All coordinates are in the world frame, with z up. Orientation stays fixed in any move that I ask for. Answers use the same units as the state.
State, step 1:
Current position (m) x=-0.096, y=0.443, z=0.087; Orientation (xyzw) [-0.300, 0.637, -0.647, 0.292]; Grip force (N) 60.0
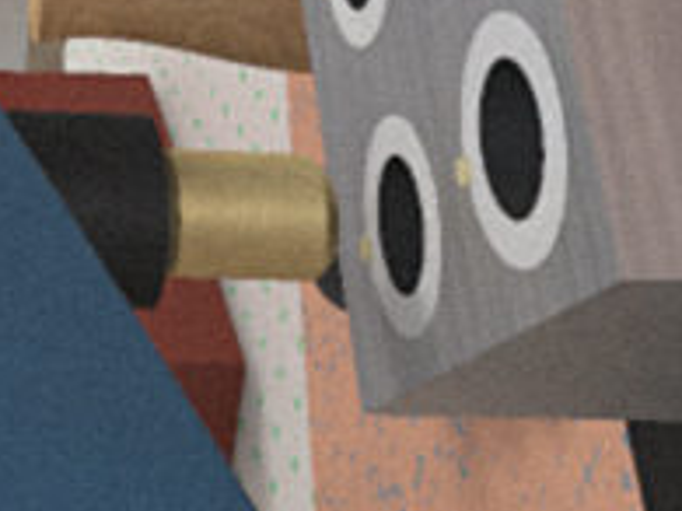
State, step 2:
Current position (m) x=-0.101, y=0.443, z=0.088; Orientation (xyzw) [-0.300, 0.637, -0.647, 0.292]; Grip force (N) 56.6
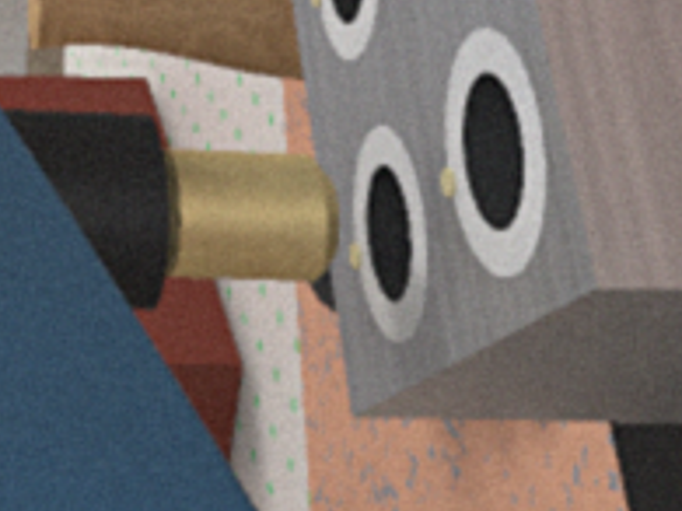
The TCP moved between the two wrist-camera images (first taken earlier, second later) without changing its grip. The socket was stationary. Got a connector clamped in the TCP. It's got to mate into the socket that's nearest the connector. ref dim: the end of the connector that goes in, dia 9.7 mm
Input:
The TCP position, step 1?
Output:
x=-0.096, y=0.443, z=0.087
